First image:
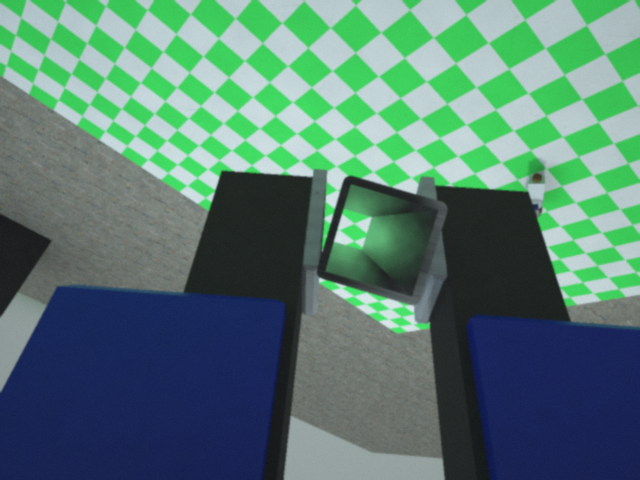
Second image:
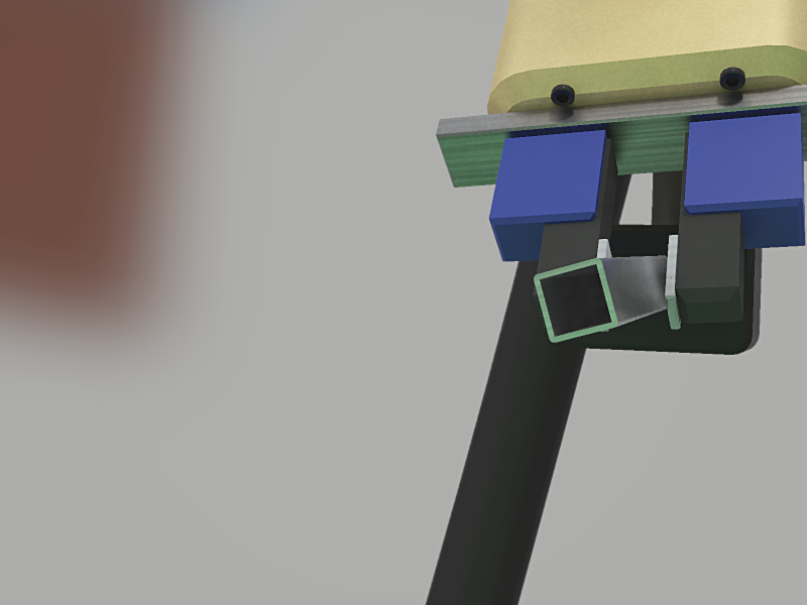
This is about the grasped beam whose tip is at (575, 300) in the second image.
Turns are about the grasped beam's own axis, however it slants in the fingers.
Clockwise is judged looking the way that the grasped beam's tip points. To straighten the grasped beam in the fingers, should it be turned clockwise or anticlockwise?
Anticlockwise
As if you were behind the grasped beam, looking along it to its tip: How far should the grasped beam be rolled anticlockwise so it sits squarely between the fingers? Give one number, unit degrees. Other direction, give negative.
12.3
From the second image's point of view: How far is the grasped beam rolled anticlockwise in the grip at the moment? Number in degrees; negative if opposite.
12.3
